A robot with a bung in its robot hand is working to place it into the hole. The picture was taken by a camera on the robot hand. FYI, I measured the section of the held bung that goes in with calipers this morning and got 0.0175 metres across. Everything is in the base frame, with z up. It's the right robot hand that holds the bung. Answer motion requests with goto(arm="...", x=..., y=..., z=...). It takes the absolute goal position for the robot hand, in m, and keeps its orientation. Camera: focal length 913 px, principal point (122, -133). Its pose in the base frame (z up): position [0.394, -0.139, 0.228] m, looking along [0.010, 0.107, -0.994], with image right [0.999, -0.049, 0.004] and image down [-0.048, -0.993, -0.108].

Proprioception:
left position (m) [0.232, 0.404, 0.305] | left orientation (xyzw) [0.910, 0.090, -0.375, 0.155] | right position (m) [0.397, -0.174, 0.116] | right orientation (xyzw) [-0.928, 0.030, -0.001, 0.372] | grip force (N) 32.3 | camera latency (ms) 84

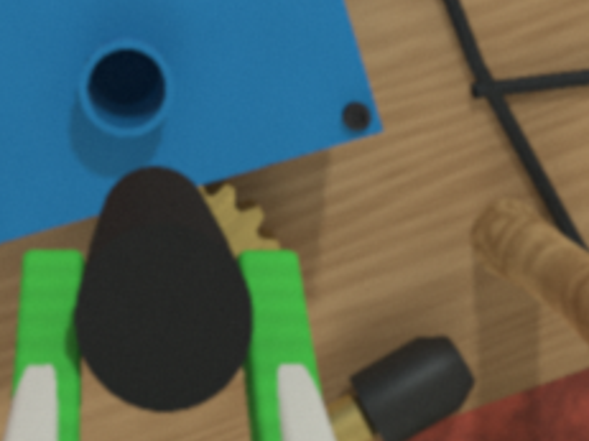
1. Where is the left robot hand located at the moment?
[0.232, 0.404, 0.305]
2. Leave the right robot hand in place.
goto(arm="right", x=0.397, y=-0.174, z=0.116)
